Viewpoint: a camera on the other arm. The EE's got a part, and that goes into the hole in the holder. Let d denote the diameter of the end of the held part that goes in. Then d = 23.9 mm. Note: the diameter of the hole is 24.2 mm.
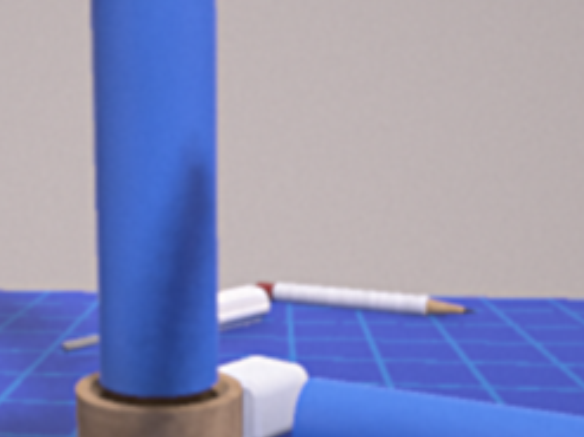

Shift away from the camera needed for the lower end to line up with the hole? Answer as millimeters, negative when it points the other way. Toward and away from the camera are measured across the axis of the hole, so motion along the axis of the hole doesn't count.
0.1
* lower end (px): [159, 378]
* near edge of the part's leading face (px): [159, 396]
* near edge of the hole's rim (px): [159, 404]
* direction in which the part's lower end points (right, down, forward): [0.02, 0.99, 0.15]
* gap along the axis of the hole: 1.6 mm
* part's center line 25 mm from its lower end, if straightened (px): [157, 255]
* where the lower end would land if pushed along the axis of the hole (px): [159, 386]
